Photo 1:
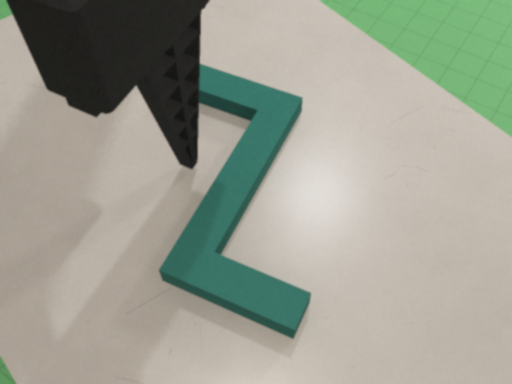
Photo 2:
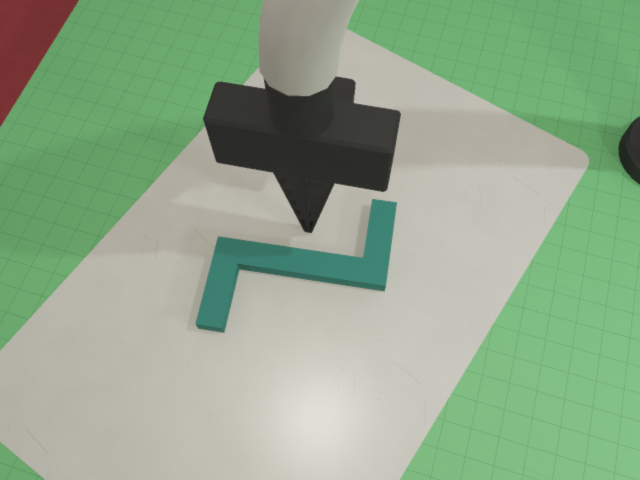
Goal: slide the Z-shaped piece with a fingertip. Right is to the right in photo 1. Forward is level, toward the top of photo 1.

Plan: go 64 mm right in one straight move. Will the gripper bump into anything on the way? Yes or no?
Yes
